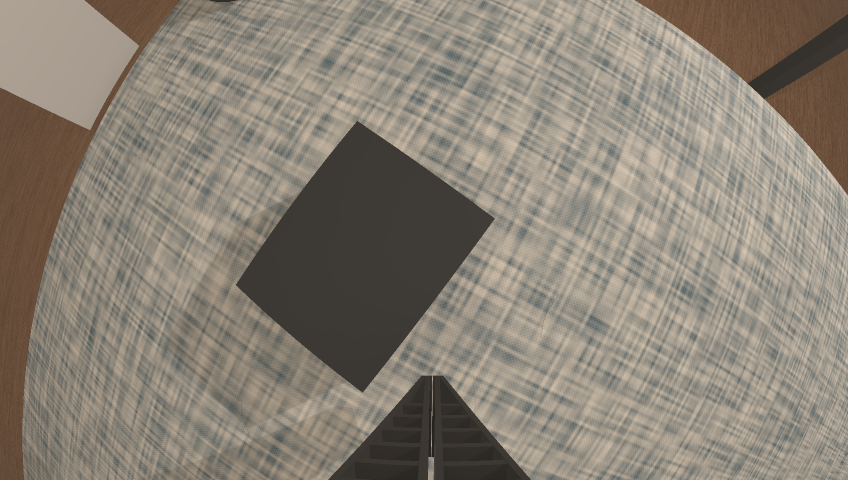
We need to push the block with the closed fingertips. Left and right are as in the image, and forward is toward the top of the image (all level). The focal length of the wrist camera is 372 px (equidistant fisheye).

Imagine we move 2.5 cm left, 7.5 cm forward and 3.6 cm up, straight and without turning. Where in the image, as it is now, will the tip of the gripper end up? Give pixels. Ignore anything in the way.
[334, 145]

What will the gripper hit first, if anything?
The block

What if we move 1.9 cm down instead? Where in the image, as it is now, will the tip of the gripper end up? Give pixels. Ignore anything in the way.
[432, 383]

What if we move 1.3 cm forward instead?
[432, 363]
